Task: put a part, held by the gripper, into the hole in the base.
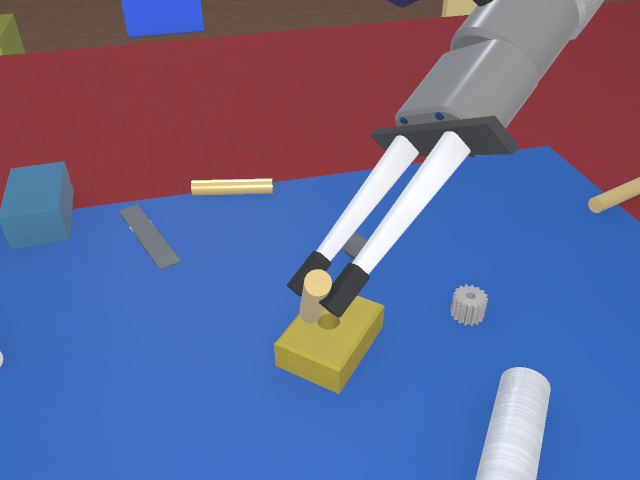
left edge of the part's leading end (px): [299, 311]
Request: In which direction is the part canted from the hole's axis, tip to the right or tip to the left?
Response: left
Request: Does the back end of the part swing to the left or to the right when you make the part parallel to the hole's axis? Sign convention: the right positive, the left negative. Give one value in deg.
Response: -4
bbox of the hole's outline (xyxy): [317, 313, 339, 329]
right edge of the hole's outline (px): [339, 321]
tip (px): [310, 311]
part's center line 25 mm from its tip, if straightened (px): [309, 279]
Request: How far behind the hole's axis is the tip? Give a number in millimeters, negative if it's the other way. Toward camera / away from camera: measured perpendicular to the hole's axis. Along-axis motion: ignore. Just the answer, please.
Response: -4.9
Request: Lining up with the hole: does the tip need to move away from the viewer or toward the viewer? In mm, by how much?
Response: 4.9 mm away
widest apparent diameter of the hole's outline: 22 px
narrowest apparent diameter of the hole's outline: 16 px
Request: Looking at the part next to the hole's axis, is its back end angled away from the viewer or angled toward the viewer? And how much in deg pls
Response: 34 degrees toward
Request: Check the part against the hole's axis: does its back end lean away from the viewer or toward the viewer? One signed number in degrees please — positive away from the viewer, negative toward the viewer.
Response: -34
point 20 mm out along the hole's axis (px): [328, 297]
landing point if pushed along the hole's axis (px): [310, 327]
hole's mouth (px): [328, 321]
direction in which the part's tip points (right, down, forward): [-0.07, 0.32, 0.95]
